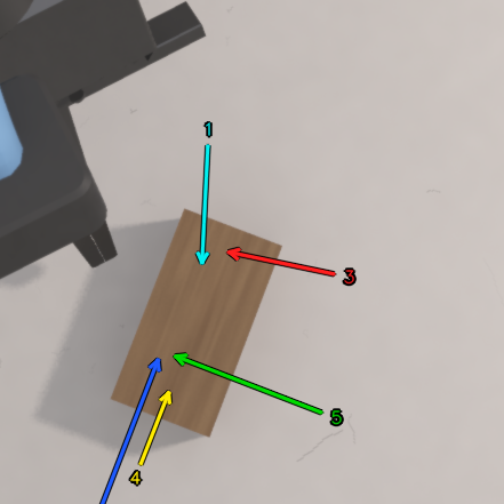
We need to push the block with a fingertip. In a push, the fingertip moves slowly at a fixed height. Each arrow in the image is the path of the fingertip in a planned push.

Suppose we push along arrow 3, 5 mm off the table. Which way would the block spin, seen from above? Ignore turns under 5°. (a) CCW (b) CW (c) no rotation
a
